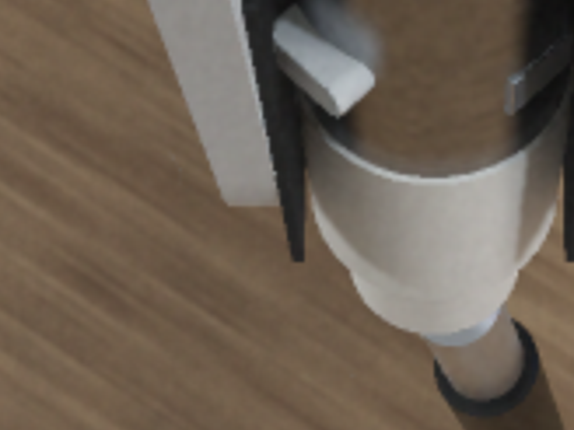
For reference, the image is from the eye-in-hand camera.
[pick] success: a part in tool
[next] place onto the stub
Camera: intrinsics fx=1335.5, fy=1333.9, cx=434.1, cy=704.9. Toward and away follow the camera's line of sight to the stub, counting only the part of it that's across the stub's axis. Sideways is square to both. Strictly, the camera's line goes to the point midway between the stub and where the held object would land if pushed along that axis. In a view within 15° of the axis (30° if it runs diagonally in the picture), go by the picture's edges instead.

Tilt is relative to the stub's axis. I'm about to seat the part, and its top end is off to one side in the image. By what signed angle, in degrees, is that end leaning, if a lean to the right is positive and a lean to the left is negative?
12.9°
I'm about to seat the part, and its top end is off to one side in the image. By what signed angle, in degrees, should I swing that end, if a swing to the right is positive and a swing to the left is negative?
-12.9°
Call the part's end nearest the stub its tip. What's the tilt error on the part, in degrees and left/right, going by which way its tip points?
12.9° left
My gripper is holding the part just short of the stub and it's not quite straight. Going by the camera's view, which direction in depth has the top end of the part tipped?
Away from the camera
